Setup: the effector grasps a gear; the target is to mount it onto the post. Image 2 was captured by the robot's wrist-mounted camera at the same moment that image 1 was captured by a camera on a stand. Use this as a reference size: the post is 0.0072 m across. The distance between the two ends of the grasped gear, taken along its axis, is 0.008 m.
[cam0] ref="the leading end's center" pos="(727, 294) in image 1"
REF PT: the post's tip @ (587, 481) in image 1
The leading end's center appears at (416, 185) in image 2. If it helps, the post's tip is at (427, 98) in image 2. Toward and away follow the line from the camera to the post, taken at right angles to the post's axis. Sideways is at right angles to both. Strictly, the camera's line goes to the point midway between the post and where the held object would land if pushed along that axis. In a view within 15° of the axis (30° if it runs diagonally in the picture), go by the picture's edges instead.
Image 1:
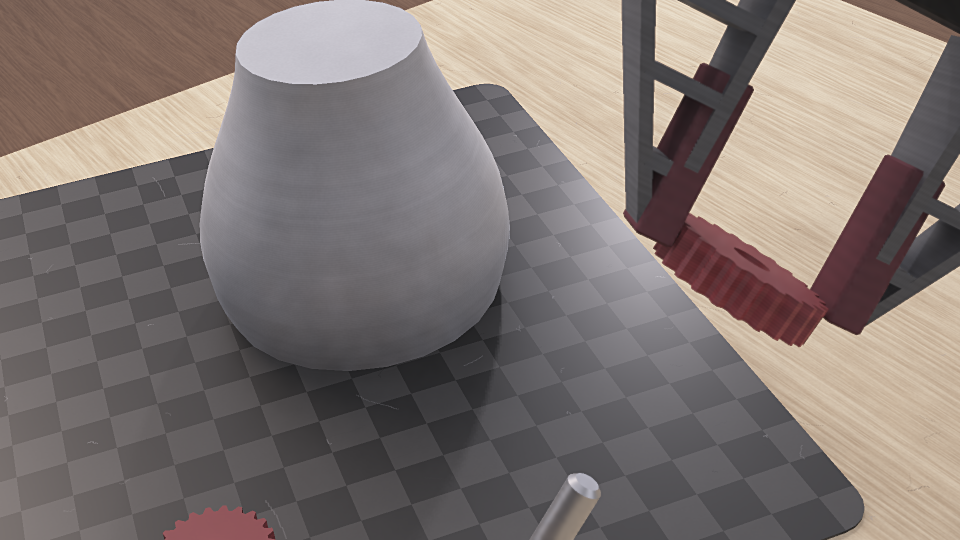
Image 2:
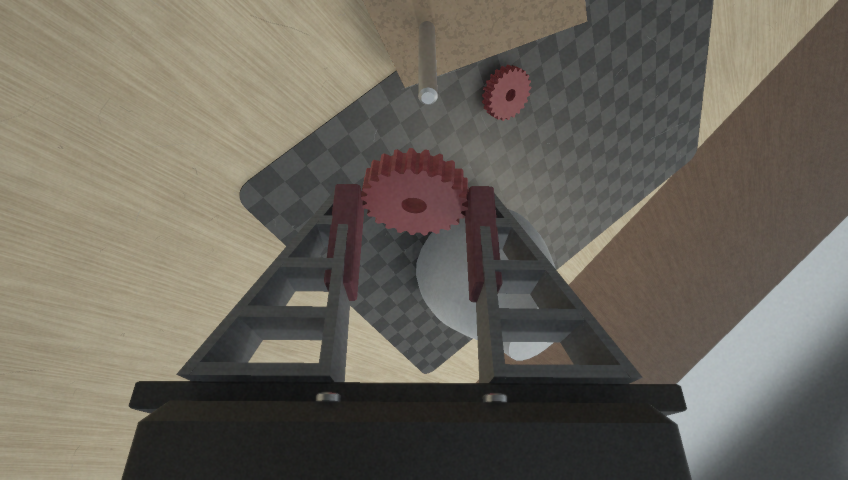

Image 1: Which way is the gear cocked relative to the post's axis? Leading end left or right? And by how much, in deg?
left, 2.1°

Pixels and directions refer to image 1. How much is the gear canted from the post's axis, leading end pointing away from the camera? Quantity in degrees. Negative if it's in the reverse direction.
-7.4
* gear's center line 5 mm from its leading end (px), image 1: (743, 272)
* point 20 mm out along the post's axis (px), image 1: (637, 400)
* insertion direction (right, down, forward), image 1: [-0.44, 0.82, 0.37]
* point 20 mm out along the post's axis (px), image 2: (428, 132)
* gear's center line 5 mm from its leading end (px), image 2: (414, 198)
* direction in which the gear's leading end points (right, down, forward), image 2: [0.08, -0.84, 0.54]
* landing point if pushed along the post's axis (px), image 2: (417, 97)
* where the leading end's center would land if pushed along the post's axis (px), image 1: (605, 489)
